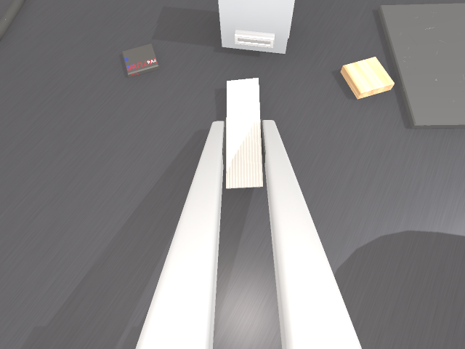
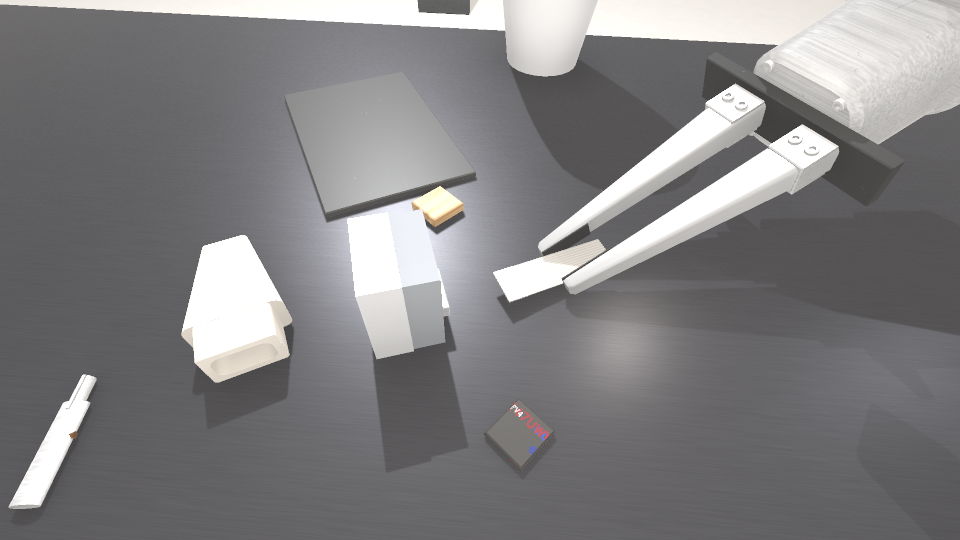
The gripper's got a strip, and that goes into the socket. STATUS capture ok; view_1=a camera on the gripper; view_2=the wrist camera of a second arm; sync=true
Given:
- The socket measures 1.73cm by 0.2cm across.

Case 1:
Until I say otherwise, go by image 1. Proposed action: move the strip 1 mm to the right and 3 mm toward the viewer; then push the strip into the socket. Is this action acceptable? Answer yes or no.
No. Tilt the strip's rear end 11 degrees to the left, pivoting on its tip. Twist it 6 degrees clockwise, as seen from its rear end. Then make that move, and push it straight in.

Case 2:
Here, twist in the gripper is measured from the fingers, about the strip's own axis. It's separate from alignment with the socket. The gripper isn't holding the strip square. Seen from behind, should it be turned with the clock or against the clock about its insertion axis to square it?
It should be turned with the clock.

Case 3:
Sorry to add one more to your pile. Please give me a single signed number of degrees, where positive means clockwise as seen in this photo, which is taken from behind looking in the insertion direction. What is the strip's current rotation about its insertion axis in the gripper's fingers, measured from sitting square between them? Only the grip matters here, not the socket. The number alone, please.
-6

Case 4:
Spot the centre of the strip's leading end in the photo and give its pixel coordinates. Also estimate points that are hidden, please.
(242, 80)

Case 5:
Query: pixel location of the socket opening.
(253, 41)

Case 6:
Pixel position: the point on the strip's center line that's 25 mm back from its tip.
(243, 122)

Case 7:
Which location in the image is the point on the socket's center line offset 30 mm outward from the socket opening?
(244, 85)

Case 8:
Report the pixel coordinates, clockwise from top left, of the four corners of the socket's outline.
(237, 38), (270, 42), (269, 45), (237, 41)

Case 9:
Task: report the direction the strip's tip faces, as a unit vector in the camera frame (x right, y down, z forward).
[0.00, -0.93, 0.37]

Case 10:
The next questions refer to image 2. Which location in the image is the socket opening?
(444, 291)

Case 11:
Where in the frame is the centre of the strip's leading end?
(500, 287)

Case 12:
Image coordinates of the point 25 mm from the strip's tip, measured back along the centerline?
(549, 271)

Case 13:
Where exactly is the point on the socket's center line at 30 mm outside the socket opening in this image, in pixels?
(511, 278)

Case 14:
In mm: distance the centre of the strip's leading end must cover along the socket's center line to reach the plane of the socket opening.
25 mm

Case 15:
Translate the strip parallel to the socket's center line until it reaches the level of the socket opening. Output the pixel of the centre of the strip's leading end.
(445, 298)

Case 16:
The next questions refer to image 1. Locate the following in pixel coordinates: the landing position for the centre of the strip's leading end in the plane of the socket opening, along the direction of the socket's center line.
(250, 45)
